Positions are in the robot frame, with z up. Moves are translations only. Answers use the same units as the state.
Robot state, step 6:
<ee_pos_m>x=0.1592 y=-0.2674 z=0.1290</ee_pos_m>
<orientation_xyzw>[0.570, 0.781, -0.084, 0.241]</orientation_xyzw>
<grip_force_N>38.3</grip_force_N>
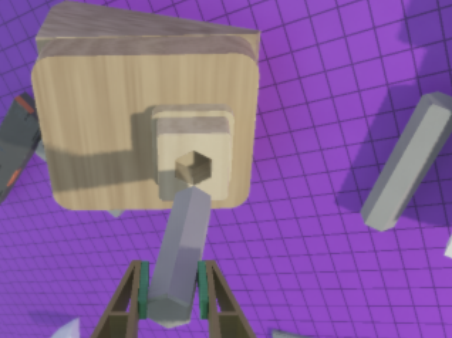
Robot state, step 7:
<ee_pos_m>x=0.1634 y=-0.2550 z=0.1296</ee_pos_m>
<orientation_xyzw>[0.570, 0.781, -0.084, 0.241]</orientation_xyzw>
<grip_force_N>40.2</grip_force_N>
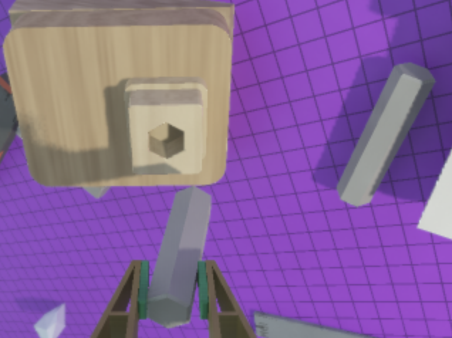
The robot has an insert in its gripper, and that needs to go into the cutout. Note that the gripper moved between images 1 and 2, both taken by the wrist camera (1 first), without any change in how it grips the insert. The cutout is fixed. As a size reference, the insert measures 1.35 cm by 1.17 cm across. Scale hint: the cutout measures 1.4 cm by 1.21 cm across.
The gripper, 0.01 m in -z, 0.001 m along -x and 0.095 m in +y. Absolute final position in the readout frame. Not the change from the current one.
x=0.1624 y=-0.1600 z=0.1196
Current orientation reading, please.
[0.570, 0.781, -0.084, 0.241]
